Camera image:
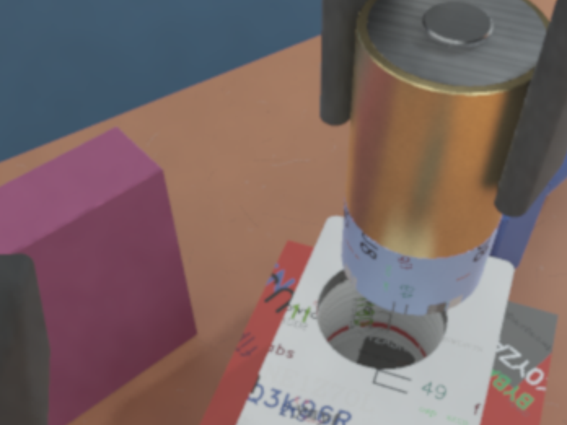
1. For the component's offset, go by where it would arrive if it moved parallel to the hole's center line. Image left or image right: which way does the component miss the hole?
Image right

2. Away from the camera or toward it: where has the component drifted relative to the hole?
Toward it

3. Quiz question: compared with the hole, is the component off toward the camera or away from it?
Toward it

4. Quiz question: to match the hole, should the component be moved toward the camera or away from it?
Away from it
